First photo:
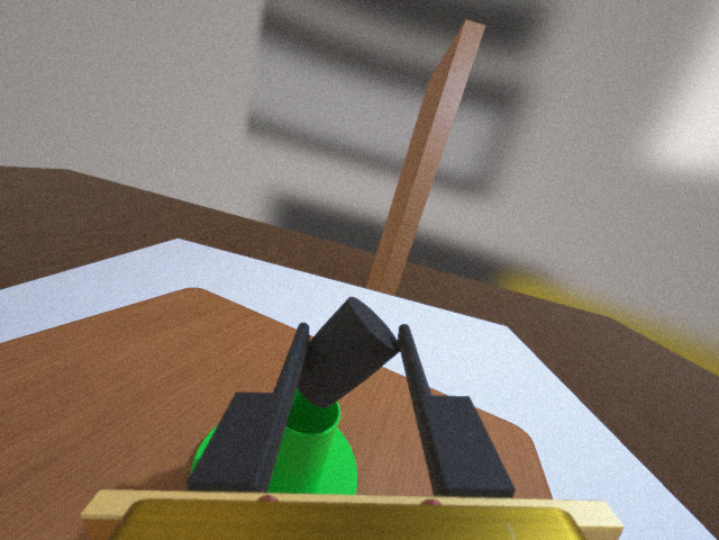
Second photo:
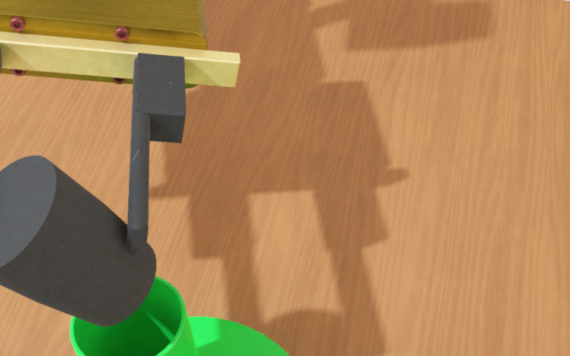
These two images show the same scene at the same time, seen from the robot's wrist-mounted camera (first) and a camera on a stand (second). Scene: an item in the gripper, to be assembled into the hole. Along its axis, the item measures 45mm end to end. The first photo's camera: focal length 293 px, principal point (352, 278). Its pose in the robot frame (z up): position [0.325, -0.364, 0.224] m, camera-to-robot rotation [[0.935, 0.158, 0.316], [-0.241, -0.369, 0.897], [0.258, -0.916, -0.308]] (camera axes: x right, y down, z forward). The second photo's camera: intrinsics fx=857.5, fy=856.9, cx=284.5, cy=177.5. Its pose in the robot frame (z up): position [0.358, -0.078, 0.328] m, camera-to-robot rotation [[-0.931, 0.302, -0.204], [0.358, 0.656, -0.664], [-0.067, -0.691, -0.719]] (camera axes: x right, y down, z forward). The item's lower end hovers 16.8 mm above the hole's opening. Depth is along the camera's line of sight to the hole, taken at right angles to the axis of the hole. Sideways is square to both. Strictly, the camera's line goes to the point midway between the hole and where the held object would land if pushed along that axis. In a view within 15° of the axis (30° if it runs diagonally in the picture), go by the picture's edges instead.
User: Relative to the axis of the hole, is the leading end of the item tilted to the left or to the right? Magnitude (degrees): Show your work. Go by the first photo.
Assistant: Leading end at (312, 382)
30 mm back along its center line: (353, 343)
If it were straight, that would be at (326, 331)
The difference has a component of 30.1 px to the right
At about 2.08 px/mm, that's 30.1 / 2.08 = 14.5 mm
Its tail end leans asin(14.5 / 30) = 29° that way, so its leading end points to the left
Final answer: 29° left
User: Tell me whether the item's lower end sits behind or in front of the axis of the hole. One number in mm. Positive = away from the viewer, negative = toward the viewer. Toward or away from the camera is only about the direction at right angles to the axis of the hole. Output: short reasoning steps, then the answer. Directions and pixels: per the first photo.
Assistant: The first photo: leading end at (312, 382), hole at (307, 406)
The second photo: leading end at (119, 281), hole at (127, 319)
Let g be the gap along the axis, d the offset away from the first photo's camera, and s the offset to the right in the first photo
s ≈ -0.7 mm
In the first photo it looks 11.1 mm out along the axis: 0.74 g + 0.68 d = 11.1
In the second photo it looks 11.4 mm out along the axis: 0.6 g - 0.75 d + 0.26 s = 11.4
Solving: g = 16.8 mm, d = -2.0 mm
Final answer: -2.0
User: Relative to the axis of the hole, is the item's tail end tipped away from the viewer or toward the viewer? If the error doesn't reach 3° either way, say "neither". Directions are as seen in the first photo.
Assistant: away
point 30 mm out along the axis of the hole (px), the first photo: (320, 359)
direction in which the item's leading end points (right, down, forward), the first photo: [-0.69, 0.70, 0.17]
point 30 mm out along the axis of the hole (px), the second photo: (106, 259)
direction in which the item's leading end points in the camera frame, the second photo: [0.53, 0.49, 0.69]
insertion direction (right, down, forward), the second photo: [0.07, 0.69, 0.72]
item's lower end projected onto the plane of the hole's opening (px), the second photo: (130, 314)
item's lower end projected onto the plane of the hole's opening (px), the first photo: (305, 408)
